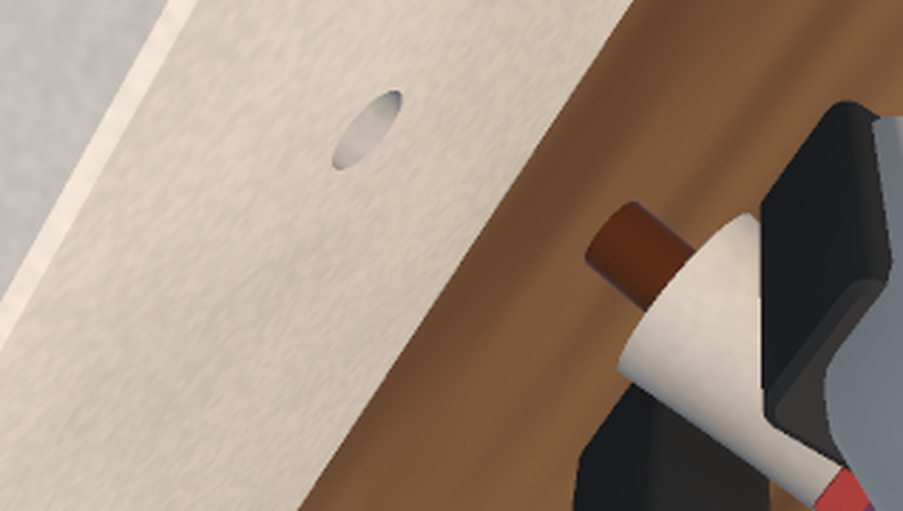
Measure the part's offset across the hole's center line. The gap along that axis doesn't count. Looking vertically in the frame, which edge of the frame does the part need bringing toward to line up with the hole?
The bottom edge
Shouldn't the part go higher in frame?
No
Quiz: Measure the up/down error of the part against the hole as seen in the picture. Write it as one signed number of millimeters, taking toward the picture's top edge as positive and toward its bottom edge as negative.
+4 mm
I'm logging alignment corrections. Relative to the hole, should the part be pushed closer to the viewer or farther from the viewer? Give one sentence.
It should be pushed closer to the viewer.
